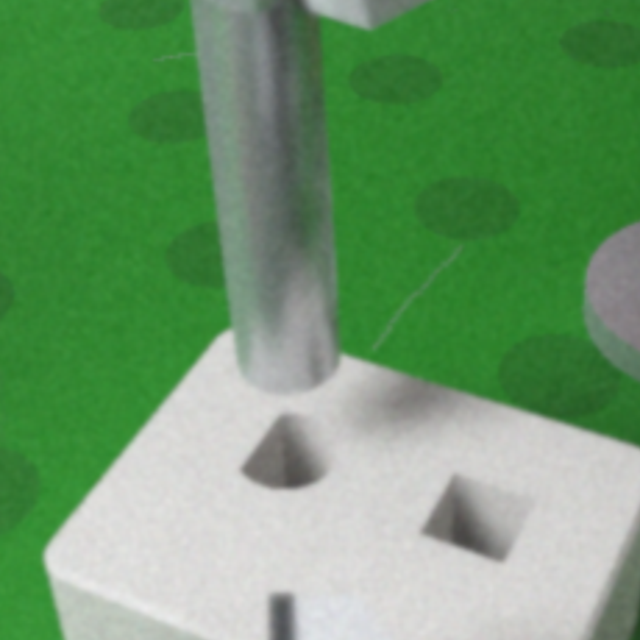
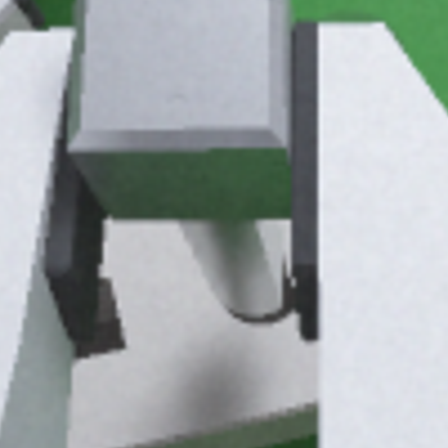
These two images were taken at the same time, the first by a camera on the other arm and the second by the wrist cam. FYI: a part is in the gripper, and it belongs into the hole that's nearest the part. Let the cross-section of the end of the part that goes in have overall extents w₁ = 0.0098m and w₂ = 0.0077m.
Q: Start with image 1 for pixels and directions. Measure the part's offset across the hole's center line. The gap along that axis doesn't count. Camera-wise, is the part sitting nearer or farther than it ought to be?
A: farther
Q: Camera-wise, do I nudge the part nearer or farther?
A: nearer
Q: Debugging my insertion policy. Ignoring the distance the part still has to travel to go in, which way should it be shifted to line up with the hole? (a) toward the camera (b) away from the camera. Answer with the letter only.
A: a
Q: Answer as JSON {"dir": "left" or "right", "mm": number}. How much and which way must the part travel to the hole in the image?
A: {"dir": "left", "mm": 1}
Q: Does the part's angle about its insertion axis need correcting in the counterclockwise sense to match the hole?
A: Yes.
